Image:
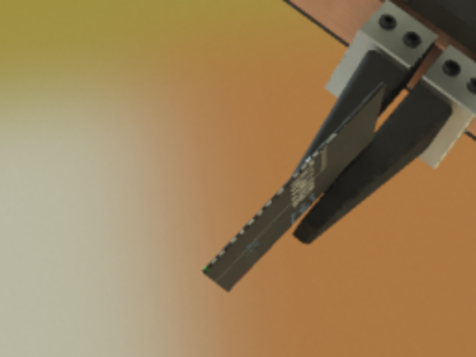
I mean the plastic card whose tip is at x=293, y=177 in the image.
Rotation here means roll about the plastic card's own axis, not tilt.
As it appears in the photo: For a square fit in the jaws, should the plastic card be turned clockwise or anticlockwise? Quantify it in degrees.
anticlockwise, 6°
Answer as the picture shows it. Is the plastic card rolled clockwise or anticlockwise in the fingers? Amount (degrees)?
clockwise, 6°
